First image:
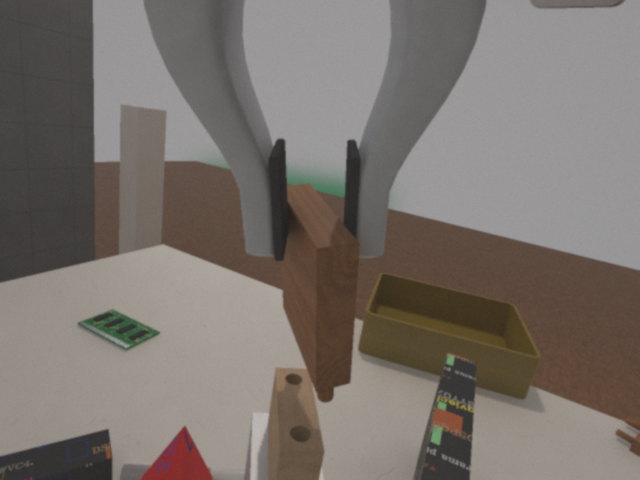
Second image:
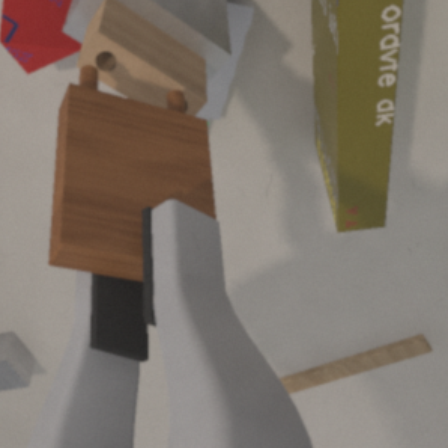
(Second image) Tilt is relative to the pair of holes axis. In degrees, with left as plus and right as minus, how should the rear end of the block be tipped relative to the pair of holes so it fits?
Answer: +6°
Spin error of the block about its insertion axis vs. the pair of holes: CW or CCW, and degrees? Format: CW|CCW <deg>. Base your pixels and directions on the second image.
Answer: CCW 11
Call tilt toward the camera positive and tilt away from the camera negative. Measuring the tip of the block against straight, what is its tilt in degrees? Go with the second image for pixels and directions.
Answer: +14°
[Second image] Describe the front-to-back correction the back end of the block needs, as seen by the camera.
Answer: Leaning toward the camera
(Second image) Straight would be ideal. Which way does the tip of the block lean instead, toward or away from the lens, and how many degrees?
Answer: Toward the lens, 14°
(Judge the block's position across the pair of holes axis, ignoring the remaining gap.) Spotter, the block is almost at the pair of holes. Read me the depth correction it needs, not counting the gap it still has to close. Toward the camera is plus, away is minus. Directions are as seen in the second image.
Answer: -6.1 mm
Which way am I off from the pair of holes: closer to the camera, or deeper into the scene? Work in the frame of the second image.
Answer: Closer to the camera.
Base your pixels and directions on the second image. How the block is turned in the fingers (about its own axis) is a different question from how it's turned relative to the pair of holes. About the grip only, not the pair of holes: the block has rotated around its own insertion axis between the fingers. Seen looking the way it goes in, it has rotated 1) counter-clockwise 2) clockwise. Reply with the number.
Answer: 1
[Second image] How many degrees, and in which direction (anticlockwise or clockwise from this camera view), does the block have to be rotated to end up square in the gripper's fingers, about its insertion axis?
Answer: 19°, clockwise
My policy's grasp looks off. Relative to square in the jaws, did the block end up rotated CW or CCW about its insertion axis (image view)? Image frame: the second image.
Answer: CCW
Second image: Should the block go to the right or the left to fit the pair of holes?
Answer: It should go to the right.
